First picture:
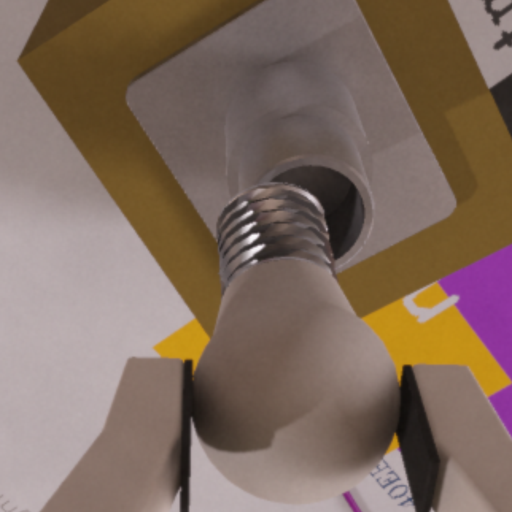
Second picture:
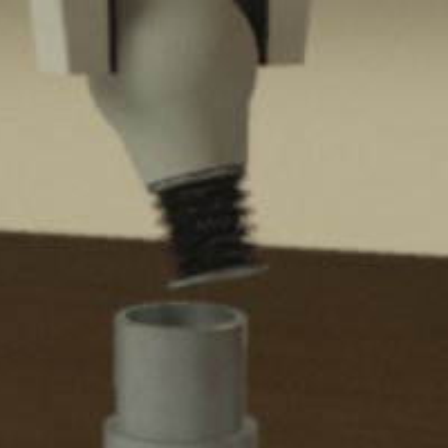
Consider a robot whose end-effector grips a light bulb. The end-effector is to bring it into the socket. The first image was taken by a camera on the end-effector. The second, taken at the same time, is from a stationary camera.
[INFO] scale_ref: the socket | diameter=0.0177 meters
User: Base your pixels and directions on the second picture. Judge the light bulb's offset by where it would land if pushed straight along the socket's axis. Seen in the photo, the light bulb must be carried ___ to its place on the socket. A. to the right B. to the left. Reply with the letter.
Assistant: B
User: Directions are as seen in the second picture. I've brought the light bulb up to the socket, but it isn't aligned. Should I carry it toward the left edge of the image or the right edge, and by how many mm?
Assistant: The left edge, 6.1 mm
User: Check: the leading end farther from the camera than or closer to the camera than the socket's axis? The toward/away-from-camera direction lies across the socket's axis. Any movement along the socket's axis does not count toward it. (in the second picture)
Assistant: farther
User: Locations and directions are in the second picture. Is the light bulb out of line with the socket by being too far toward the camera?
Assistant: No
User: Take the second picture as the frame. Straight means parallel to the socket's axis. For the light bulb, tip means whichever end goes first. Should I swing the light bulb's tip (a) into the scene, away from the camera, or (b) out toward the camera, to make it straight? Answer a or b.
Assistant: a
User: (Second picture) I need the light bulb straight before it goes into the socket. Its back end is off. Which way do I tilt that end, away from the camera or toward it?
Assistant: Toward the camera.
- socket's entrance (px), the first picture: [307, 218]
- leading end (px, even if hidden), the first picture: [270, 222]
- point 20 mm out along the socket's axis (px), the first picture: [319, 277]
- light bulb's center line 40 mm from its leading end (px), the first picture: [298, 431]
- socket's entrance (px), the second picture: [180, 315]
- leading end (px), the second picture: [219, 281]
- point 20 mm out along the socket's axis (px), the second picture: [180, 189]
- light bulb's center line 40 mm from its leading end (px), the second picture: [164, 31]
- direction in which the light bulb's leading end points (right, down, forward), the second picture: [0.21, 0.97, 0.11]
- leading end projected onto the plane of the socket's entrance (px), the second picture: [218, 312]
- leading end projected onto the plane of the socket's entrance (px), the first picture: [268, 208]
